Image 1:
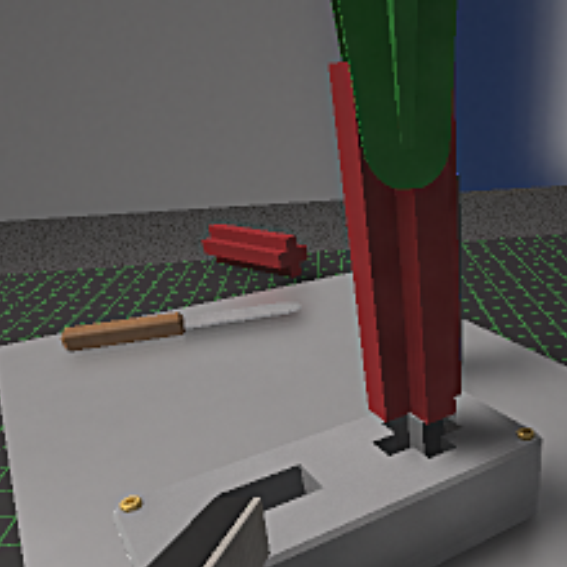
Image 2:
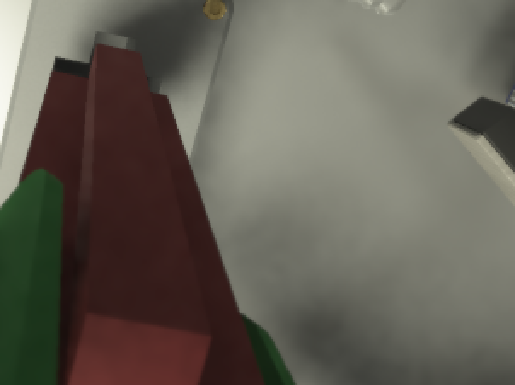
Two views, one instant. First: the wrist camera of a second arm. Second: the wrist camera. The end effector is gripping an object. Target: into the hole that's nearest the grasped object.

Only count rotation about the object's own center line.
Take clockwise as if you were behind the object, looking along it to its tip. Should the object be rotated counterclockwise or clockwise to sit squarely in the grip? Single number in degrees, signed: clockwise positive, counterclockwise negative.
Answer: 26

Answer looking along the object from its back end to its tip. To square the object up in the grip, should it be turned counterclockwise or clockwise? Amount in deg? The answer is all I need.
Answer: 26° clockwise

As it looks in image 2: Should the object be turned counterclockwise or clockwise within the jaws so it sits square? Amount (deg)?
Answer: 26° clockwise

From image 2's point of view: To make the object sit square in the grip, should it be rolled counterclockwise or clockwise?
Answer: clockwise
